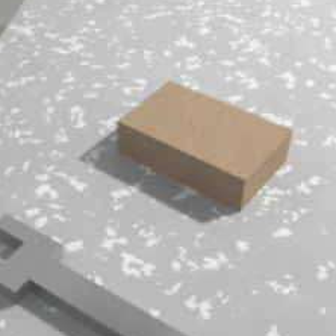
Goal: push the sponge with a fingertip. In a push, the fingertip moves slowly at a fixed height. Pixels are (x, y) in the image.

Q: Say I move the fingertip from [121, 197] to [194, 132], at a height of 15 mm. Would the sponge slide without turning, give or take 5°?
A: No
